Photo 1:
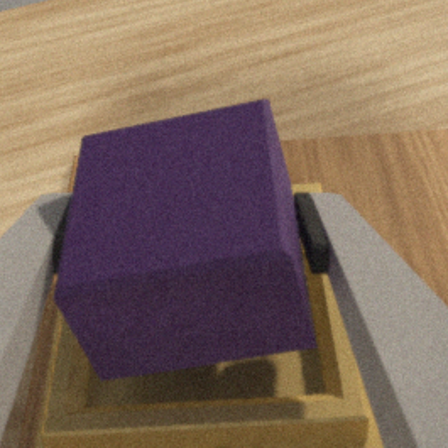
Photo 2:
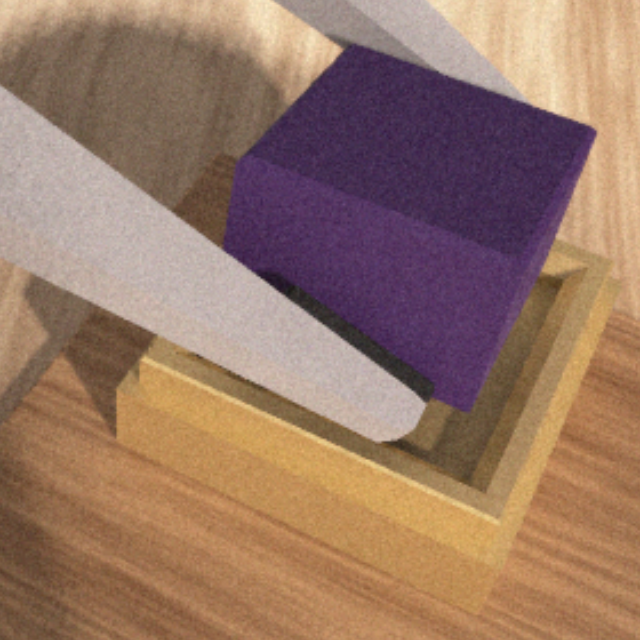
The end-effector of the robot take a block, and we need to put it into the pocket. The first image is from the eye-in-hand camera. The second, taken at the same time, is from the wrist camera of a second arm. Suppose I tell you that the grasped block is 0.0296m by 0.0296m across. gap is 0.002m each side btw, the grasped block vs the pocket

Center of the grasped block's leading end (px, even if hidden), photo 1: (206, 277)
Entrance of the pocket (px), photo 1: (200, 289)
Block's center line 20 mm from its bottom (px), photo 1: (170, 184)
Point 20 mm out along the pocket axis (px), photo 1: (188, 197)
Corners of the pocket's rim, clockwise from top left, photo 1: (103, 215), (296, 202), (326, 386), (79, 399)
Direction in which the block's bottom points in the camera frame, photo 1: [0.25, 0.80, 0.55]
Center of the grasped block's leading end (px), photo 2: (385, 288)
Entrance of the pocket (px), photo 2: (389, 306)
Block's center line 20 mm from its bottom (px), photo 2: (427, 140)
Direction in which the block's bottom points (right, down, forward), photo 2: [-0.11, 0.72, 0.69]
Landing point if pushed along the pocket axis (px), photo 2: (379, 310)
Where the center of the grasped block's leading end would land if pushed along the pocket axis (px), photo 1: (208, 293)
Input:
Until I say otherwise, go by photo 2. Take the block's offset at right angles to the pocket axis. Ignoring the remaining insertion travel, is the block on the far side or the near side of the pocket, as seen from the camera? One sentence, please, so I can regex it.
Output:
It is on the near side.
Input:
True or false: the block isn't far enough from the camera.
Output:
True
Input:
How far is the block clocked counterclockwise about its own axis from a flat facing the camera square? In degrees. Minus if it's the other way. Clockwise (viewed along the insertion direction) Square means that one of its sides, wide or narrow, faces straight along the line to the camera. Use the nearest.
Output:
-11
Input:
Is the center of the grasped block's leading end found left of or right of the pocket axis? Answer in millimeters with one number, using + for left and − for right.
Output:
+1.0
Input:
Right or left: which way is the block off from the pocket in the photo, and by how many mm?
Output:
Left, 1.0 mm
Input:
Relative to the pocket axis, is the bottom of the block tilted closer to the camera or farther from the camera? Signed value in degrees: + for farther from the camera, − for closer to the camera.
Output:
-9
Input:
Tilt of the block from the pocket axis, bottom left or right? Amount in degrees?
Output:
Left, 1°
